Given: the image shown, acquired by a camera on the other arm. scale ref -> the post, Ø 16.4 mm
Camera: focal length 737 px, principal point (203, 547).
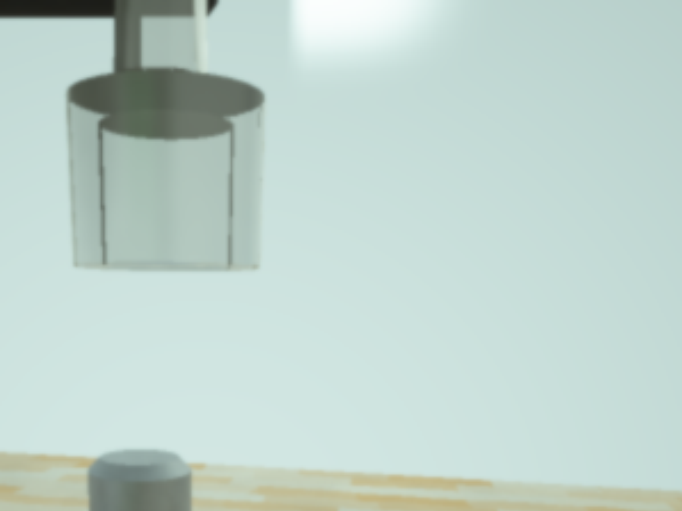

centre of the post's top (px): (139, 456)
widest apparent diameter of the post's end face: 79 px
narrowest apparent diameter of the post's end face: 16 px
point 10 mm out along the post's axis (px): (138, 391)
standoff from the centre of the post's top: 27.5 mm
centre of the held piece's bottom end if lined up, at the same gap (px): (136, 269)

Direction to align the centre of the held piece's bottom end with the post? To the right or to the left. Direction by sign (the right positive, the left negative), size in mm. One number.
-4.4

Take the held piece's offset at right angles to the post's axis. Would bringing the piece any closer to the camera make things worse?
Yes
